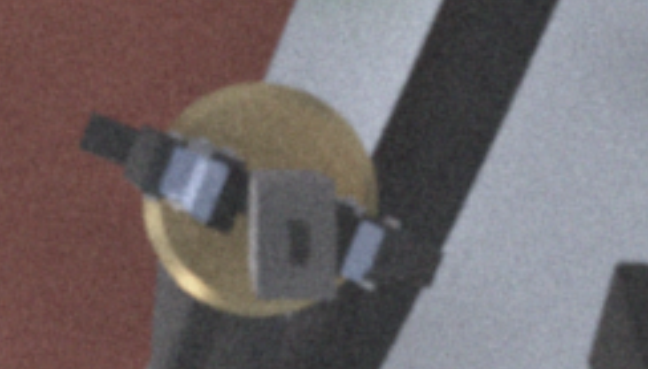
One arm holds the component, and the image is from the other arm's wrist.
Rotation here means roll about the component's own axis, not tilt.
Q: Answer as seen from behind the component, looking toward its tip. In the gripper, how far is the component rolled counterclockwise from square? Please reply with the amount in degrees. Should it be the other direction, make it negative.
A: -22.2
